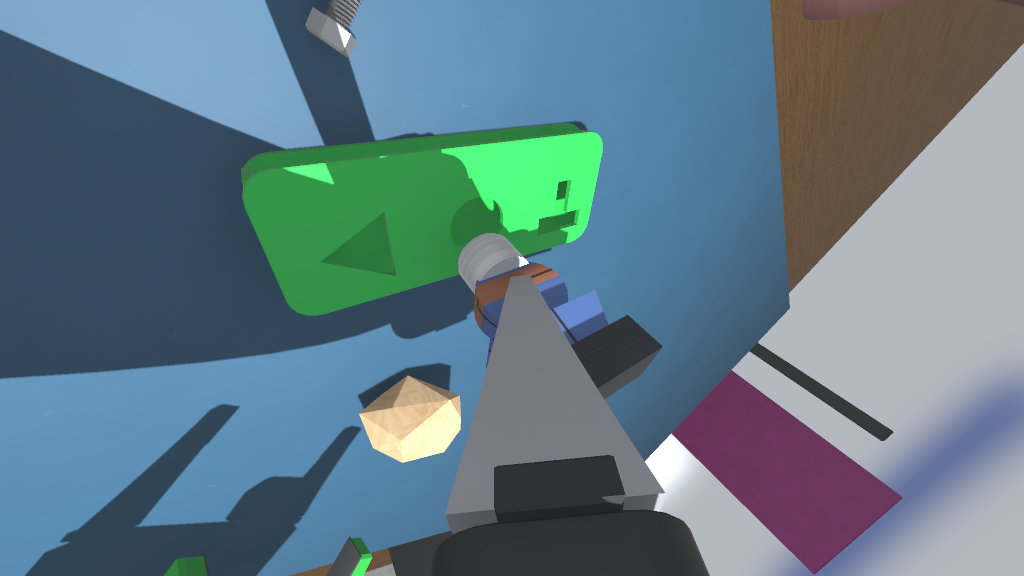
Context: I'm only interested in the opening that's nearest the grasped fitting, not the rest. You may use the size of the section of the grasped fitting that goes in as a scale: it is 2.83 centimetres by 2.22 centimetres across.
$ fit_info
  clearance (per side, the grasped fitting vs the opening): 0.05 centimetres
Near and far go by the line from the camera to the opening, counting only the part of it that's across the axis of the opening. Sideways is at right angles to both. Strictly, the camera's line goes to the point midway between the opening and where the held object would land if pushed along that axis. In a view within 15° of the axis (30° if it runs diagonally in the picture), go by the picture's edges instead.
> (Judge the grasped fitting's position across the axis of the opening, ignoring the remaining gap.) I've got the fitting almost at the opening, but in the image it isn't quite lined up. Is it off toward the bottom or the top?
bottom
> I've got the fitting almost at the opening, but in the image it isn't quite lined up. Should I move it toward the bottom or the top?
top
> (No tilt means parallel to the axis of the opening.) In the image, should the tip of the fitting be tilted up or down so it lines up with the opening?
down
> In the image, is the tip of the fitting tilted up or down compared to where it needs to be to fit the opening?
up
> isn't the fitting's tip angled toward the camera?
yes
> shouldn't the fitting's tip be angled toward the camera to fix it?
no
